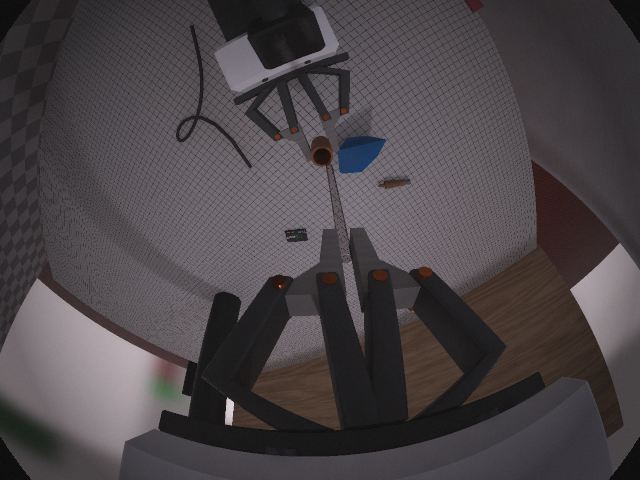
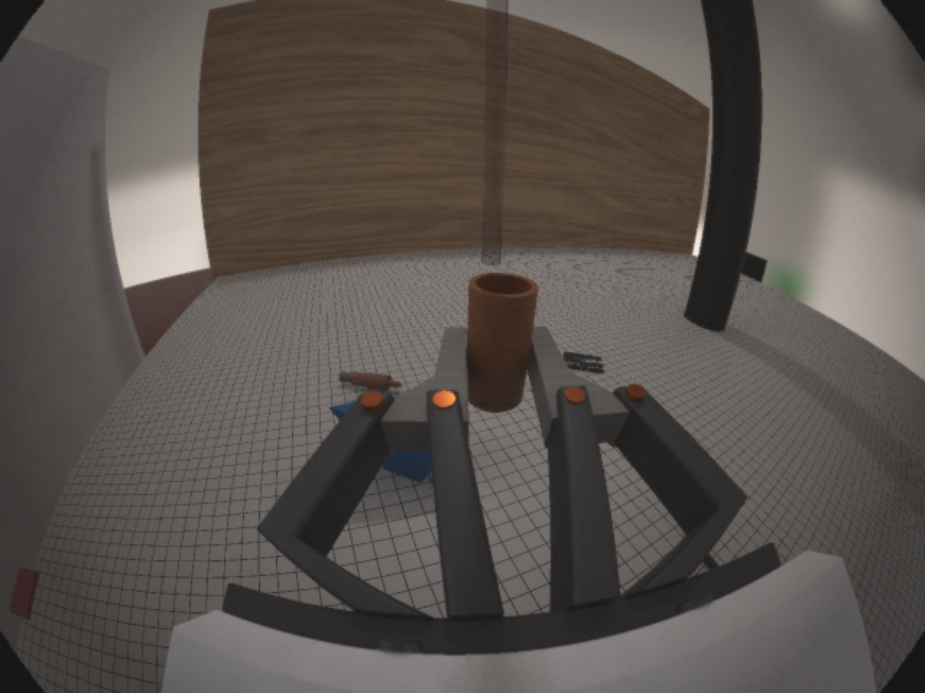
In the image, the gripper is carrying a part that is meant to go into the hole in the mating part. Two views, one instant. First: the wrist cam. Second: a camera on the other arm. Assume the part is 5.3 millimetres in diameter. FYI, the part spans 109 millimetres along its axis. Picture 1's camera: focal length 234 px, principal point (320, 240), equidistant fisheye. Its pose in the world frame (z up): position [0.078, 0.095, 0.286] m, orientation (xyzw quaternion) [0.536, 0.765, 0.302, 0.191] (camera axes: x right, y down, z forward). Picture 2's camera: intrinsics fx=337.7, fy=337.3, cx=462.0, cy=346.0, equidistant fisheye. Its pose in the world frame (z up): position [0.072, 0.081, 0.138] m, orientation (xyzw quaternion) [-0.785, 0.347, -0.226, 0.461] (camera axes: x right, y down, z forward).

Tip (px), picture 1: (329, 166)
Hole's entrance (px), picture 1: (322, 156)
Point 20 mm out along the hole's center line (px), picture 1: (323, 165)
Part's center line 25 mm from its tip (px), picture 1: (331, 177)
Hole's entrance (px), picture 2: (503, 283)
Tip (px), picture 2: (491, 262)
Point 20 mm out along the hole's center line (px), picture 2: (509, 203)
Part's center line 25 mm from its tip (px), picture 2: (494, 169)
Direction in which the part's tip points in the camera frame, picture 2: [-0.01, 0.84, 0.54]
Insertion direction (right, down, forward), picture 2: [-0.02, 0.86, 0.51]
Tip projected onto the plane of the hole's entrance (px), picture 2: (490, 272)
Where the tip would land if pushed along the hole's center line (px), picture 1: (328, 164)
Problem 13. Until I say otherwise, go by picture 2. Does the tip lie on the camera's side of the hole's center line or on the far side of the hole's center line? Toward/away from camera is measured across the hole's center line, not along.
Far side
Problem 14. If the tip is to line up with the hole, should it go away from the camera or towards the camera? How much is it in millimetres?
8.2 mm towards
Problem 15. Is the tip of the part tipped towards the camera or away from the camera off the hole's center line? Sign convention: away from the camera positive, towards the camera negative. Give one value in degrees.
2
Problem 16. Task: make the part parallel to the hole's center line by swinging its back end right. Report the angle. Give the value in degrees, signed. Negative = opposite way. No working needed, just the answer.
1
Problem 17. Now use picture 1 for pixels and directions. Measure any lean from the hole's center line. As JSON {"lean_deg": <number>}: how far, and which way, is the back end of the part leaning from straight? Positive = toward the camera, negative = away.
{"lean_deg": 2}
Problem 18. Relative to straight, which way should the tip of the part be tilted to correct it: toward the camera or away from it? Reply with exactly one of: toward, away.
toward
